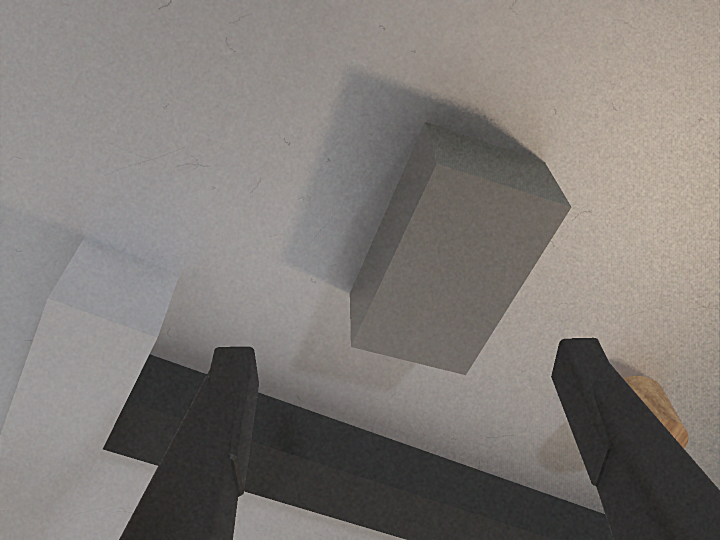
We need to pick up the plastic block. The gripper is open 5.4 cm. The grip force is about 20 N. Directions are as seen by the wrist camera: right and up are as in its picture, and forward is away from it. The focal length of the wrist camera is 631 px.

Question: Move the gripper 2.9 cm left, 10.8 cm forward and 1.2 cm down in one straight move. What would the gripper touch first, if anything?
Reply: The plastic block

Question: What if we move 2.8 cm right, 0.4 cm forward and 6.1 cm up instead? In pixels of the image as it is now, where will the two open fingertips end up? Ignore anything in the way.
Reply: [411, 36] and [697, 31]

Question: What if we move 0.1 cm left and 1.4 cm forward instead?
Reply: [261, 355] and [526, 348]

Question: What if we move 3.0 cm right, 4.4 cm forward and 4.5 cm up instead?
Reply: [406, 161] and [620, 156]

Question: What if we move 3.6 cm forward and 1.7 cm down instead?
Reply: [280, 413] and [506, 407]
